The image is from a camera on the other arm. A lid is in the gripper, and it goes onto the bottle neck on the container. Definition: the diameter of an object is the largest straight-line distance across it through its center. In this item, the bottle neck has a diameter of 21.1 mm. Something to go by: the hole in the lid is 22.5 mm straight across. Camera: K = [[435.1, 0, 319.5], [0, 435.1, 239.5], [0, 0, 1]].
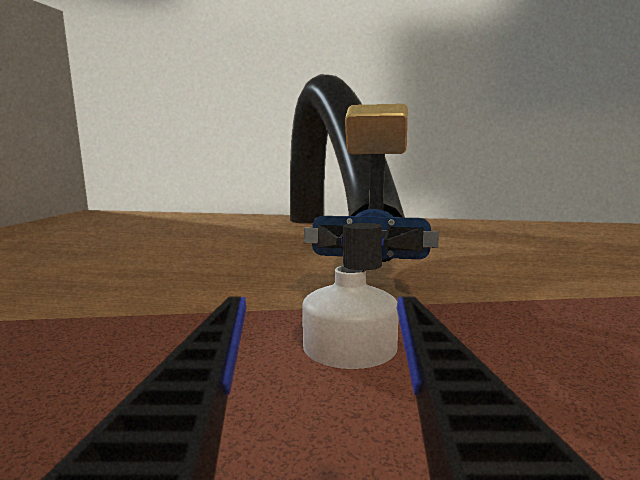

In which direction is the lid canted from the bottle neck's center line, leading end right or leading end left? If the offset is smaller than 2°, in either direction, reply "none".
none

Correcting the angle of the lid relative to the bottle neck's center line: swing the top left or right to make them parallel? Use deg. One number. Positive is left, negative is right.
-1

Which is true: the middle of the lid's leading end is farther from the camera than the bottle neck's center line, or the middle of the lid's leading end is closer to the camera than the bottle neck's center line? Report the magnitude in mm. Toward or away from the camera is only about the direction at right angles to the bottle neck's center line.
Hard to tell from this view: probably between 2 mm farther and 13 mm farther. I'd look again from closer, or from another side.
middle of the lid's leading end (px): (362, 265)
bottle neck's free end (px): (350, 269)
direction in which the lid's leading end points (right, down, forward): [0.02, 0.98, 0.18]
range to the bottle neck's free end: 29.6 cm
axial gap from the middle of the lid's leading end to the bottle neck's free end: 1 mm
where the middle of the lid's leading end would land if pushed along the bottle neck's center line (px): (362, 267)
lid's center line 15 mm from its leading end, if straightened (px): (362, 244)
